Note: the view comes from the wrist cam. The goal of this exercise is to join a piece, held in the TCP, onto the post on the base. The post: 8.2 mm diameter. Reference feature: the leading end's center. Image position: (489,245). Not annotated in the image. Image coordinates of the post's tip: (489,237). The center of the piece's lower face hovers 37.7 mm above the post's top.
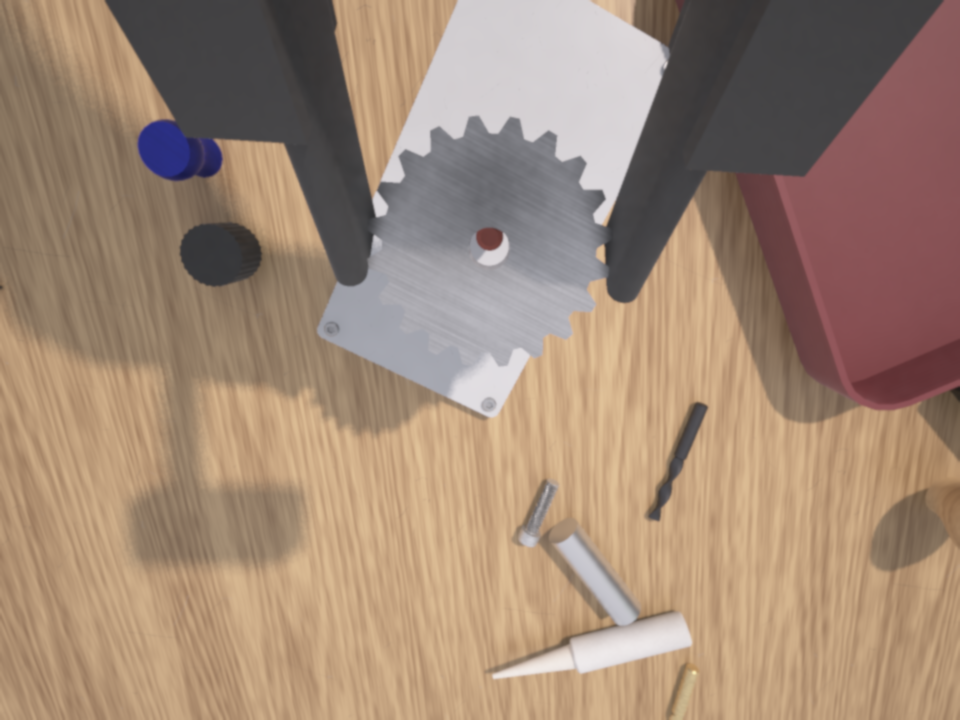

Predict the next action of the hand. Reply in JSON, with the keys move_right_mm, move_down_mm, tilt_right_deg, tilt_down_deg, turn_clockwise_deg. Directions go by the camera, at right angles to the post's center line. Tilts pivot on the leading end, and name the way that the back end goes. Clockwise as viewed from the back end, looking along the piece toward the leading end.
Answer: {"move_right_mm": 0.2, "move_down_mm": -0.1, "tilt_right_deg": 0, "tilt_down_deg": 0, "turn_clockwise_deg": 0}
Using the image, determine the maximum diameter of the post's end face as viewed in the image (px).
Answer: 18
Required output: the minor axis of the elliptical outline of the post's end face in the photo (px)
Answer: 18
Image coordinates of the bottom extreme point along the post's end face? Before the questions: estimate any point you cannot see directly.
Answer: (489,246)
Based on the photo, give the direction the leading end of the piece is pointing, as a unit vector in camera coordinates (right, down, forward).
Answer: [0.01, -0.27, 0.96]
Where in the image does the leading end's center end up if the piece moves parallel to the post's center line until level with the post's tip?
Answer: (488,237)
